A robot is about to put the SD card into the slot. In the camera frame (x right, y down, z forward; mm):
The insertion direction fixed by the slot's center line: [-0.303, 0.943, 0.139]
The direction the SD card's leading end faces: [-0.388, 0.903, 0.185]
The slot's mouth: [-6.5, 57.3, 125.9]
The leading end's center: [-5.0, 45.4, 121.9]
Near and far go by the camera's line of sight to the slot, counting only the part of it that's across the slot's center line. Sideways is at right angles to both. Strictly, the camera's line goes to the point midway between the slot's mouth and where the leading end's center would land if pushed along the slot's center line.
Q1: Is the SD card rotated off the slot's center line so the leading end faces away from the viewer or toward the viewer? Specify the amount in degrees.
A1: 2° away

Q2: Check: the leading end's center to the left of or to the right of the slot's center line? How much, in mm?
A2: 2 mm left

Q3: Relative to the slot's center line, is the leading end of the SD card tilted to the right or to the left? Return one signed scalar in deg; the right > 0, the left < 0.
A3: -6

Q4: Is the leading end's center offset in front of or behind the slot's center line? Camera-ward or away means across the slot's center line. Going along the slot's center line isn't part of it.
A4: In front
